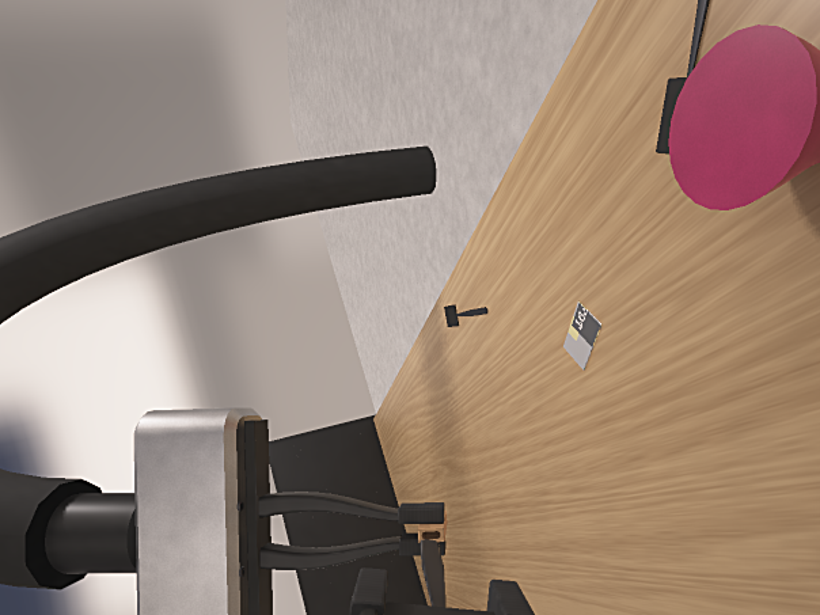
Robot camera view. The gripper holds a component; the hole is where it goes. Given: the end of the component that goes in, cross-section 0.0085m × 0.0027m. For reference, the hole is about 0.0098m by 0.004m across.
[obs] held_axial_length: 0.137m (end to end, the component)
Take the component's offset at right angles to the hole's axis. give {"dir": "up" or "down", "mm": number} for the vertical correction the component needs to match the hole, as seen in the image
{"dir": "down", "mm": 2}
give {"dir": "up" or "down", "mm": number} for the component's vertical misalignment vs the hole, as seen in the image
{"dir": "up", "mm": 2}
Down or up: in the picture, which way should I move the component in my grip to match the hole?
down
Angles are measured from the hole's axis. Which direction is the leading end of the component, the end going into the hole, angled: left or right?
left
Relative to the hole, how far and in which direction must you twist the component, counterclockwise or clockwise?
Twist it 10° counterclockwise.
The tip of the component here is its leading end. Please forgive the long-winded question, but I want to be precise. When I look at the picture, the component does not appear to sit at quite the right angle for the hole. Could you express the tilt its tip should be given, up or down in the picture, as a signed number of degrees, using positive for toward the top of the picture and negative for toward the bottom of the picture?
+4°
